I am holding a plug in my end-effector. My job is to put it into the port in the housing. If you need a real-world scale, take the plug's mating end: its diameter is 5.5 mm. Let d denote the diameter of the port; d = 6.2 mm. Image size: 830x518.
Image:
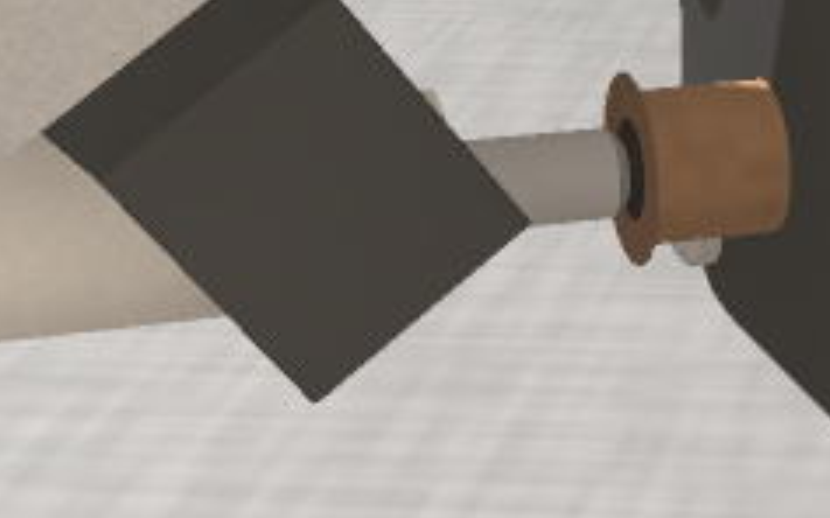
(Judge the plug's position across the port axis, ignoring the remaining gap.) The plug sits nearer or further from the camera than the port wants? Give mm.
Further, 1.7 mm.
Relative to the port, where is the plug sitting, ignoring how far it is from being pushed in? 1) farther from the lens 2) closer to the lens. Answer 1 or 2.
1
